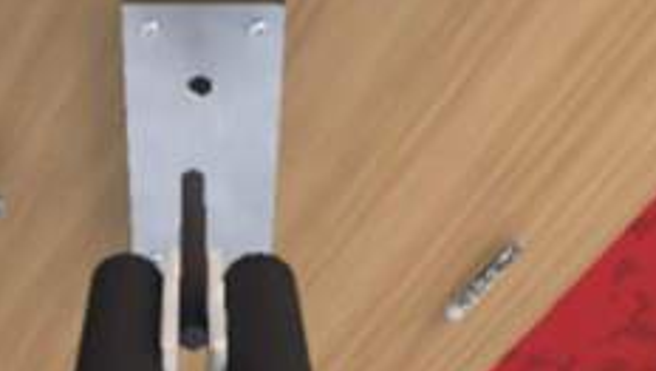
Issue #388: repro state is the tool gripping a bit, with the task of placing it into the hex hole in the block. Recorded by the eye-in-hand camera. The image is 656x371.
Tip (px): (193, 179)
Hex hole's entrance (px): (199, 86)
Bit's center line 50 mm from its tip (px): (193, 301)
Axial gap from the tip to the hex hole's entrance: 21.2 mm
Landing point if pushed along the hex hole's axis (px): (193, 120)

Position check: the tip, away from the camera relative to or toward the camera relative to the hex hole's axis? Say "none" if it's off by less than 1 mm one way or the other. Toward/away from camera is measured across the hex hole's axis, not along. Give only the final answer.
Away

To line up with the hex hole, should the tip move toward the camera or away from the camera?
Toward

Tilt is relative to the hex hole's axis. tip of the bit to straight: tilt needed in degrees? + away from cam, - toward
-15°

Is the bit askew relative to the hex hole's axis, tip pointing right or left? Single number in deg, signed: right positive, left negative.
0

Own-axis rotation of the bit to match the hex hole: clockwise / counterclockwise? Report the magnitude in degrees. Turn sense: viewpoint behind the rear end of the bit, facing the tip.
Hard to tell from this view: probably between 5° clockwise and 26° counterclockwise. A closer look or another angle would help.
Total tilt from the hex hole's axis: 15°
